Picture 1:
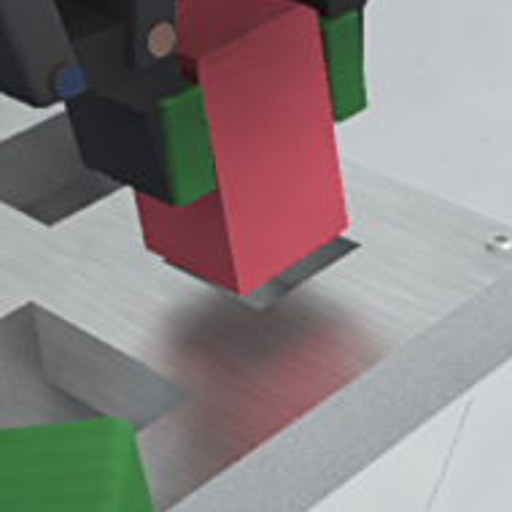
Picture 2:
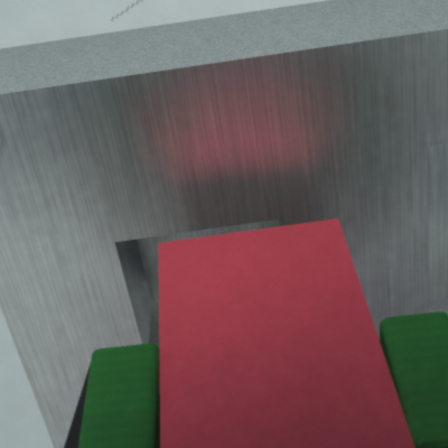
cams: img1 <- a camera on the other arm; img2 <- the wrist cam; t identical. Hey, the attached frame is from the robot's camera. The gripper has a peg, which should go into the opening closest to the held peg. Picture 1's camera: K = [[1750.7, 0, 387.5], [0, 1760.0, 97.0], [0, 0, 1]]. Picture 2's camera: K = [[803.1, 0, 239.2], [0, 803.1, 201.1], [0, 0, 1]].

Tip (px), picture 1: [248, 244]
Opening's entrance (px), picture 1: [262, 253]
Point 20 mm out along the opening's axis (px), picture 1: [249, 144]
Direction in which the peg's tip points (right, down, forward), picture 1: [0.12, 0.88, 0.46]
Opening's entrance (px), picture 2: [210, 295]
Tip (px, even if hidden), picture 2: [255, 293]
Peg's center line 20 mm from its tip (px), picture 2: [274, 408]
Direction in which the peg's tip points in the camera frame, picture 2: [-0.09, -0.56, 0.83]
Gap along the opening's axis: 0.7 cm
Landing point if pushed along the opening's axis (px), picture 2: [252, 262]
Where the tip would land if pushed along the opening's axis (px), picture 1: [252, 281]
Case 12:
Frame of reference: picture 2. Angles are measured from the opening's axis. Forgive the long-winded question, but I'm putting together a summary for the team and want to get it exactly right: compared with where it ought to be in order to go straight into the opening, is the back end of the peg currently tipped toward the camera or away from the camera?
Away
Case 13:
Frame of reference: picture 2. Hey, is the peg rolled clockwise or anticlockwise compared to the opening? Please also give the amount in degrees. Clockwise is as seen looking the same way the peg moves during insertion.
Clockwise, 2°
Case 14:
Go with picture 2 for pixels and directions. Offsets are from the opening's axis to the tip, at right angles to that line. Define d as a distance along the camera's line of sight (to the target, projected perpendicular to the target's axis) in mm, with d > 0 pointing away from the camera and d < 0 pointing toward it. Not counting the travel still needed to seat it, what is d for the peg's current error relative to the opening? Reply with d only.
-5
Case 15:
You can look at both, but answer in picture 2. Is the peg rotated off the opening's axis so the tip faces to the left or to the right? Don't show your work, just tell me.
Left
